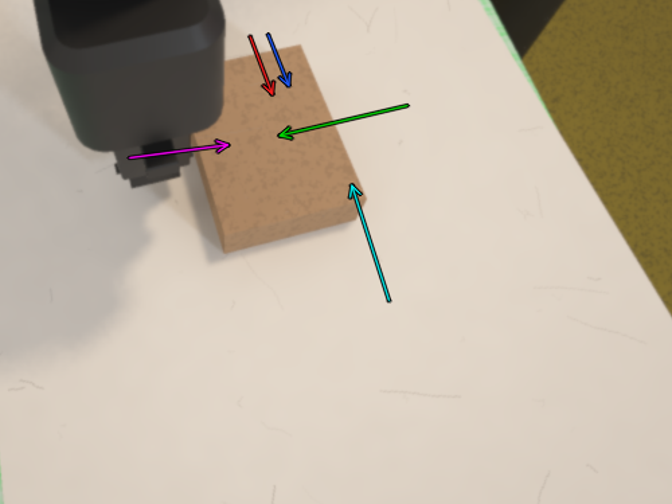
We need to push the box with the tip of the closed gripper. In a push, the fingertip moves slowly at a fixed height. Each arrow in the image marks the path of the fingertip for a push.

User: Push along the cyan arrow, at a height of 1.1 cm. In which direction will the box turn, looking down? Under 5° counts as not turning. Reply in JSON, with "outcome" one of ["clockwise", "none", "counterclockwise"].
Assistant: {"outcome": "counterclockwise"}
